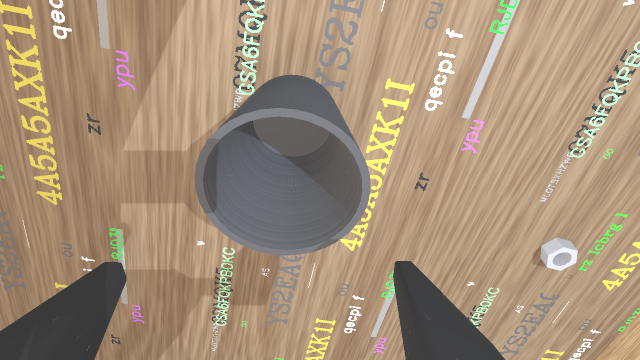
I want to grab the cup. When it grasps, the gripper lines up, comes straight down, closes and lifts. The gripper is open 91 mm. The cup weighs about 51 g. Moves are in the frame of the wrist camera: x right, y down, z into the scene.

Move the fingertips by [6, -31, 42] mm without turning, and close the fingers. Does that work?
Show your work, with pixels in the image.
Open fingertips: [182, 179] and [390, 178]
Their height above the table: 66 mm
Way in: clear.
The fingers overlap it by 8 mm from their tips.
Width at the pads: 72 mm
Once gripped, the pads press on it head-on.
Weight: about 51 g
Center of mass: [289, 146], 1 mm horizontally from the middle of where it's gripped
The pads can hold that.
Answer: Yes
